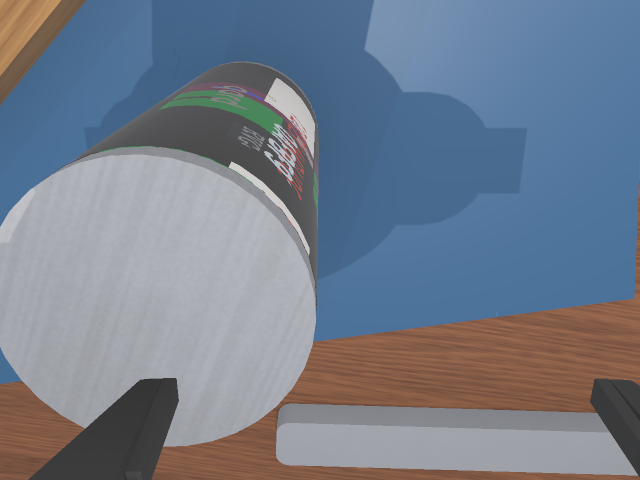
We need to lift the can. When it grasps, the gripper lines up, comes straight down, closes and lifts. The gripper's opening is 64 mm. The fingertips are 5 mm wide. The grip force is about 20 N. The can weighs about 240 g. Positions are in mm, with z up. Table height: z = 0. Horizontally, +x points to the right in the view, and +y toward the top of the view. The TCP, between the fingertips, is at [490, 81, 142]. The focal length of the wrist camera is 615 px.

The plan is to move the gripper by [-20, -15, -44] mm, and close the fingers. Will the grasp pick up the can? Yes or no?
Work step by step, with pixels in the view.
Open fingertips: [138, 329] and [416, 329]
Their height above the table: 98 mm
Way in: a finger hits the can at [78, 424].
Answer: No
